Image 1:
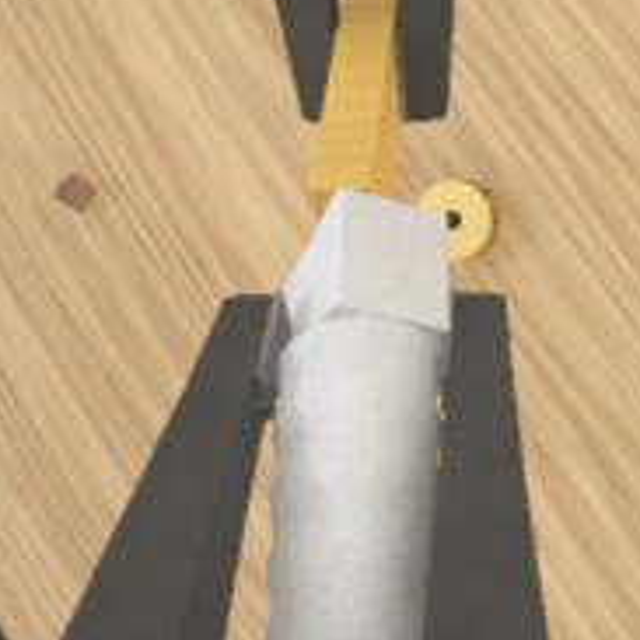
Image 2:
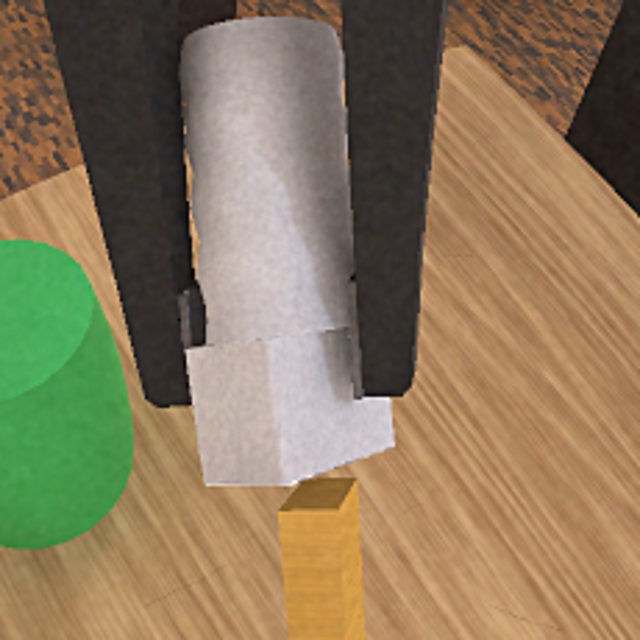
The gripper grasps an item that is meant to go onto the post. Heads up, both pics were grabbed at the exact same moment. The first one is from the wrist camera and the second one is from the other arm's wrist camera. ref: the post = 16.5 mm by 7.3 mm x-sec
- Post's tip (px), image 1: (348, 233)
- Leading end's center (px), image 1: (361, 256)
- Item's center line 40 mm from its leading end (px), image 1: (355, 562)
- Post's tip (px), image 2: (320, 493)
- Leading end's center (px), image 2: (302, 464)
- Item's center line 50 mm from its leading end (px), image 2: (262, 68)
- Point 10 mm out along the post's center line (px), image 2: (315, 414)
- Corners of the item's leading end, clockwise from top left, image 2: (201, 486), (315, 446), (397, 446), (287, 487)
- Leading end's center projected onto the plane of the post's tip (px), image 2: (304, 493)
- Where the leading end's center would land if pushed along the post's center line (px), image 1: (364, 233)
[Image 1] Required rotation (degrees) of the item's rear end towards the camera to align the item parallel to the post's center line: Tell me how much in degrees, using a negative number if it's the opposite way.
0
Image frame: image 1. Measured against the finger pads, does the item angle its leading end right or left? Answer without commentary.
Left
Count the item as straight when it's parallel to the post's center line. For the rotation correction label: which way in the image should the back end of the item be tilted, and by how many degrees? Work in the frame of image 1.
Left, 4°
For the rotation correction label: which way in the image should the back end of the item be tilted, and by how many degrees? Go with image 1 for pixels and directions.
Left, 4°
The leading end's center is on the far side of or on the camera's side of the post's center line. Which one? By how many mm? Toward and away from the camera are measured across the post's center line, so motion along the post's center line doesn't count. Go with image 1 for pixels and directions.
Camera's side, 0.4 mm
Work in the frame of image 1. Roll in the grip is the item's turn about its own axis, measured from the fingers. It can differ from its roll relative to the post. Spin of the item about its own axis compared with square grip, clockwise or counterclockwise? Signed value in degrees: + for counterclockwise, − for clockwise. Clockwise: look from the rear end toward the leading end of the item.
-28
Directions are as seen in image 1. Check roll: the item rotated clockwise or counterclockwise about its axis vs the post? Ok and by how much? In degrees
Clockwise, 28 deg
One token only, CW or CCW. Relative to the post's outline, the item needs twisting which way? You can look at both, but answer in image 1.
CCW
